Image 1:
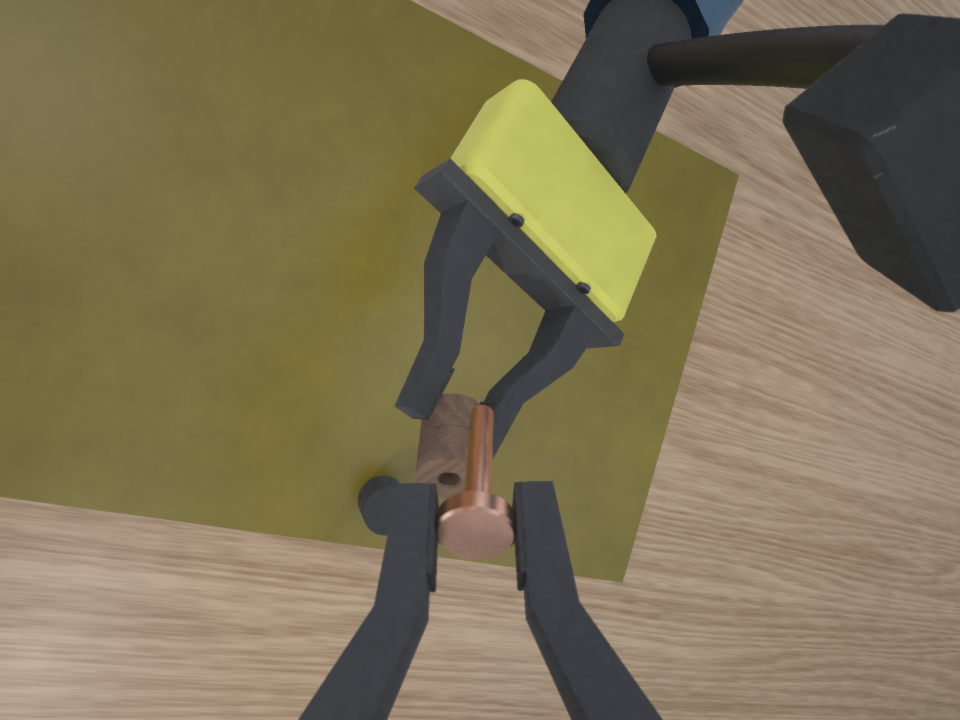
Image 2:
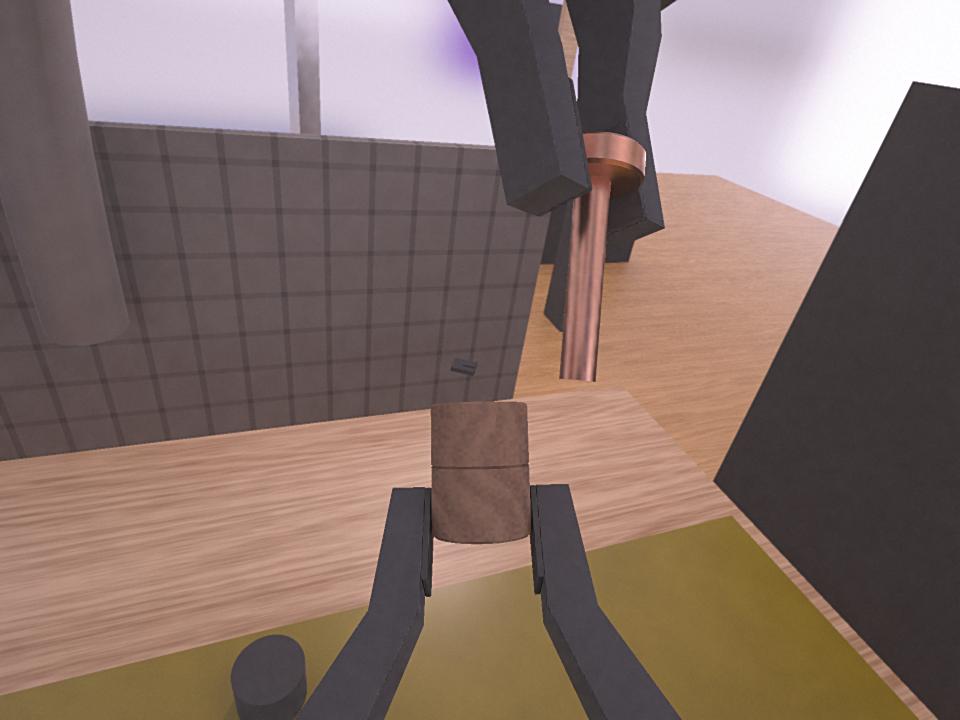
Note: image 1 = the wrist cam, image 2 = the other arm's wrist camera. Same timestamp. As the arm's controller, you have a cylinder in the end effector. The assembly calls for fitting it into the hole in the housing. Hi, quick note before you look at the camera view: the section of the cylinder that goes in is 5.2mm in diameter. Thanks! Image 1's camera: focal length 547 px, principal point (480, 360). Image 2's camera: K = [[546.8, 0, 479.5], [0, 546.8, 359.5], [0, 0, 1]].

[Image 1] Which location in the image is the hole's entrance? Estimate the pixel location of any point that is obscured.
(449, 480)

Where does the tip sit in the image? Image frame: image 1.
(482, 413)

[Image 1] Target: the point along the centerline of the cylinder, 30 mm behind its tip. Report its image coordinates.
(476, 519)

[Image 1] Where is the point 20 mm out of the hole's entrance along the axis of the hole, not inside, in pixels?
(444, 550)

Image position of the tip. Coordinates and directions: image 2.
(577, 380)

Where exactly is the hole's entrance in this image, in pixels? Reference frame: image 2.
(478, 404)

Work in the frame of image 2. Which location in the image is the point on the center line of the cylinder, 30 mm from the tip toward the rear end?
(593, 178)

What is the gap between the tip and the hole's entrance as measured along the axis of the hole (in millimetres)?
1.8 mm

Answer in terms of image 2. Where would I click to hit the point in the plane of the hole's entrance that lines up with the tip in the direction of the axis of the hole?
(577, 393)

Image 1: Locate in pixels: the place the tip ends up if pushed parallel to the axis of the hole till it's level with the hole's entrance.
(482, 408)

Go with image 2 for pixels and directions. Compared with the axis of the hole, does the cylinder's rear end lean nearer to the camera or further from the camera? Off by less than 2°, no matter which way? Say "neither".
Nearer

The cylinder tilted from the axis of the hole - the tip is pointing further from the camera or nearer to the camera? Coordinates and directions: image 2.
Further

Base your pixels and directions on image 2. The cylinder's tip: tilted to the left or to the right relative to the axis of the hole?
Left

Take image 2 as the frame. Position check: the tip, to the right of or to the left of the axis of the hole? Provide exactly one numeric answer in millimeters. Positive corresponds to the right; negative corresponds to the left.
16.2

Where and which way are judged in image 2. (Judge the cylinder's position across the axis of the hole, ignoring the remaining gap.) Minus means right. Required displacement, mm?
16.2 mm

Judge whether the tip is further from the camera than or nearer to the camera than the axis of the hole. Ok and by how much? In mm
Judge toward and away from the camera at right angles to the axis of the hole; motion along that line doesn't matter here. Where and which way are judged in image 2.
Nearer, 24.4 mm

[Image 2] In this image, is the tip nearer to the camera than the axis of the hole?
Yes

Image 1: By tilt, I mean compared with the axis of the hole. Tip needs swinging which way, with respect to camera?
Toward the camera.
